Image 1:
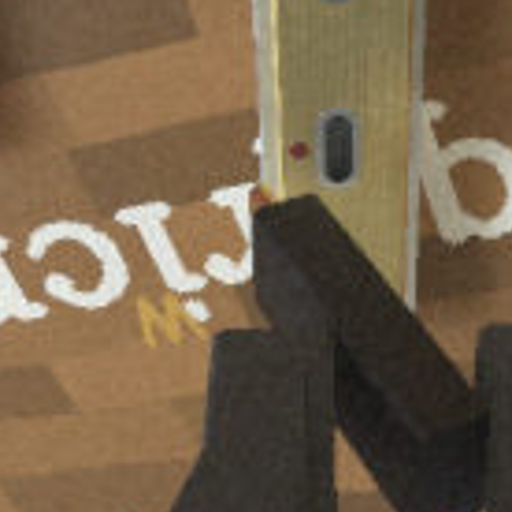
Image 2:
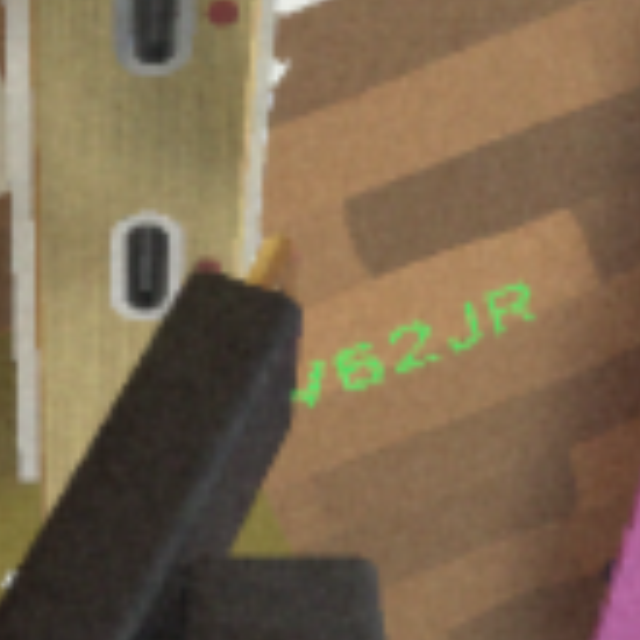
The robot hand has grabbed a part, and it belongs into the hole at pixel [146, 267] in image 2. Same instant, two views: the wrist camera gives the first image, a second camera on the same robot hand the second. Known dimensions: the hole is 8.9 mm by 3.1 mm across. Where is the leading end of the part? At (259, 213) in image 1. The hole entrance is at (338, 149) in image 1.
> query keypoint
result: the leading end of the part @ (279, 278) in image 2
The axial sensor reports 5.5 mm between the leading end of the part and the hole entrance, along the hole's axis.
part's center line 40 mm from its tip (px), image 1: (435, 455)
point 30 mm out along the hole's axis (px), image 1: (344, 325)
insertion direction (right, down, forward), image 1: [-0.03, -0.59, 0.81]
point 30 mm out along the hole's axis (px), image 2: (158, 621)
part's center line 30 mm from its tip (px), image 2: (99, 616)
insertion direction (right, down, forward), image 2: [0.00, -0.68, 0.74]
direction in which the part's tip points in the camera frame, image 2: [0.41, -0.62, 0.67]
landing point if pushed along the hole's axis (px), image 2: (274, 221)
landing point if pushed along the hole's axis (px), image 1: (260, 185)
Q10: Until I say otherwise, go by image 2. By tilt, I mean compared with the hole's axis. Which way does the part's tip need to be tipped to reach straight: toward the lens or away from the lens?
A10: Toward the lens, by 2°.
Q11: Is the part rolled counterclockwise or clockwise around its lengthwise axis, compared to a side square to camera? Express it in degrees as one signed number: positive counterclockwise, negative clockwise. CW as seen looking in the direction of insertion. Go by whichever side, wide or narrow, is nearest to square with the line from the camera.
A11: 16
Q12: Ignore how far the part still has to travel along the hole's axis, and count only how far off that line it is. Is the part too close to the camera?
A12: Yes.
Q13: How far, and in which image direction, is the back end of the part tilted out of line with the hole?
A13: 24° to the left
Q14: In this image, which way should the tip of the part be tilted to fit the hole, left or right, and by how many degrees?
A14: Left, 24 degrees
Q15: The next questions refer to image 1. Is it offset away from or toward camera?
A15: Away
